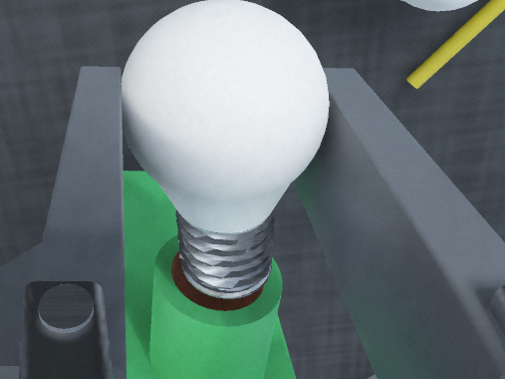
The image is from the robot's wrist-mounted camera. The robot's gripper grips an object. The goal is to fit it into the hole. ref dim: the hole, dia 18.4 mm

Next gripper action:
Swing the object's rear end 7° to the right and 4° further from the camera, pivoting on its leading end. Shift the object 1.3 mm to the left and 4.6 mm further from the camera. Then slide it straight in.

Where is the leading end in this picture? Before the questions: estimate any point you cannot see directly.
[225, 263]

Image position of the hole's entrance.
[217, 272]

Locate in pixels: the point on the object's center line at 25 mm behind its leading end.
[222, 159]

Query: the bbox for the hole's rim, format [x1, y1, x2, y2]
[171, 239, 264, 310]

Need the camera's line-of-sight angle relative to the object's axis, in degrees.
40

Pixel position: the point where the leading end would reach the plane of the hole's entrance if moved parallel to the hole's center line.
[221, 291]

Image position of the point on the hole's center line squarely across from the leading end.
[221, 244]
